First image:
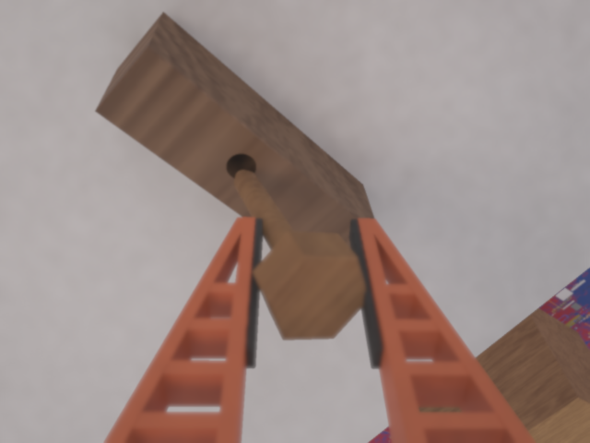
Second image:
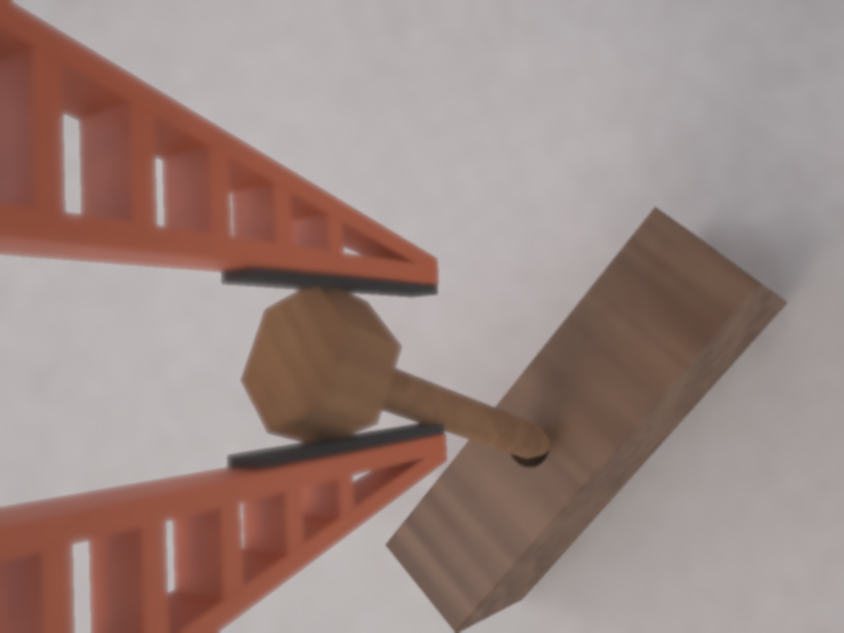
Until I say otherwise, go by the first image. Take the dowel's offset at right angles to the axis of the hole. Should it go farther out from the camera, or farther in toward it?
Farther in toward the camera, 2.8 mm.
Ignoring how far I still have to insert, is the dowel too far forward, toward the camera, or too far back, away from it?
It's too far back.
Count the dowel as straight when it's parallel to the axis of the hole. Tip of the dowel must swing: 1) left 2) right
2
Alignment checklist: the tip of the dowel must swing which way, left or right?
right
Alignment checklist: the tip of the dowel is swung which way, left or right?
left
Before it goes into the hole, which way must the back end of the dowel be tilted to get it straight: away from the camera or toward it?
The back end must be tilted 9° away from the camera.
